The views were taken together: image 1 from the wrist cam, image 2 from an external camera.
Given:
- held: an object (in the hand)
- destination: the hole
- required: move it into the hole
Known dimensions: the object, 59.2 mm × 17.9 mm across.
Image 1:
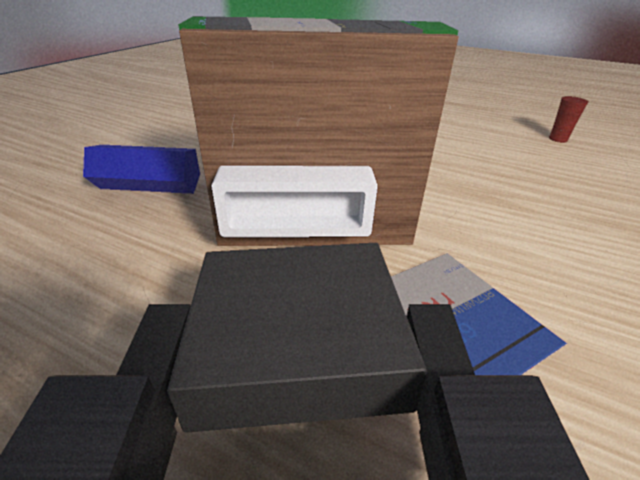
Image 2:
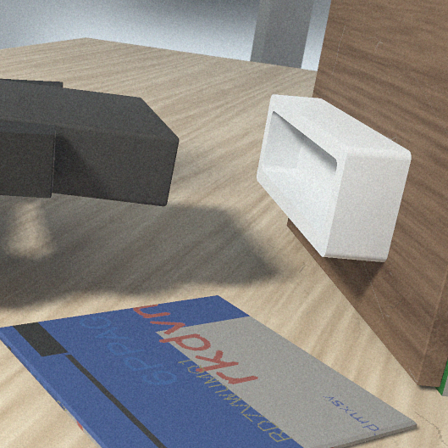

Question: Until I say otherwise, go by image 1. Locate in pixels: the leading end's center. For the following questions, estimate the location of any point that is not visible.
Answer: [294, 266]
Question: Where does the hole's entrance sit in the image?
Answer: [295, 210]
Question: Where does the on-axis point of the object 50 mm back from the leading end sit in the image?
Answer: [300, 393]
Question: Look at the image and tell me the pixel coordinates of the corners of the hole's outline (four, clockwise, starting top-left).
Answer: [223, 191], [366, 191], [362, 228], [229, 228]
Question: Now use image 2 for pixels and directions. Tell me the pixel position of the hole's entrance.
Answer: [294, 165]
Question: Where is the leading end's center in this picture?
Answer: [152, 146]
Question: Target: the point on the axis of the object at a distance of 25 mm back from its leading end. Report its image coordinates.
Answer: [64, 135]
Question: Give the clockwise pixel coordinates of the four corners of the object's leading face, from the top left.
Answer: [141, 96], [180, 137], [166, 208], [131, 152]
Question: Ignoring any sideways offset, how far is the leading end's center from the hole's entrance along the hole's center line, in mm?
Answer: 40 mm
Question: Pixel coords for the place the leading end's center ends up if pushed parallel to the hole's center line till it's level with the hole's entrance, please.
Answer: [295, 158]
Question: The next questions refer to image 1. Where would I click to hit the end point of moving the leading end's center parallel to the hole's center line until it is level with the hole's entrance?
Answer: [295, 206]
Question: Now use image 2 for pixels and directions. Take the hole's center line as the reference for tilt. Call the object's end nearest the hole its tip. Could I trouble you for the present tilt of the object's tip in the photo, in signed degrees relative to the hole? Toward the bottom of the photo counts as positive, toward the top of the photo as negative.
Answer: +2°
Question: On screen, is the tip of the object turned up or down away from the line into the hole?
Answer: down
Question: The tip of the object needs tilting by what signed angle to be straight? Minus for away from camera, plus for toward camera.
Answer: +3°
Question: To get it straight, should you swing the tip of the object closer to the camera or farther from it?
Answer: closer
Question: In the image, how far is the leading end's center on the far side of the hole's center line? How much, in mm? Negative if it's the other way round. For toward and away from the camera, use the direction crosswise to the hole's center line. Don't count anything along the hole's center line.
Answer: 0
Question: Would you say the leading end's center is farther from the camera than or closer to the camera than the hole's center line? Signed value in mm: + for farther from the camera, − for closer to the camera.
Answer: 0
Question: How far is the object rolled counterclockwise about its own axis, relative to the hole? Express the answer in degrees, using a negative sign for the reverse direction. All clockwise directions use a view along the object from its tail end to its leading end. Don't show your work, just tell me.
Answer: 1
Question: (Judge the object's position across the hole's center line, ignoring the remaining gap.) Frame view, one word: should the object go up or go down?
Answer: down
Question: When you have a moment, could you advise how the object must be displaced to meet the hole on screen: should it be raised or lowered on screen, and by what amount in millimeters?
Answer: Lowered, 2 mm
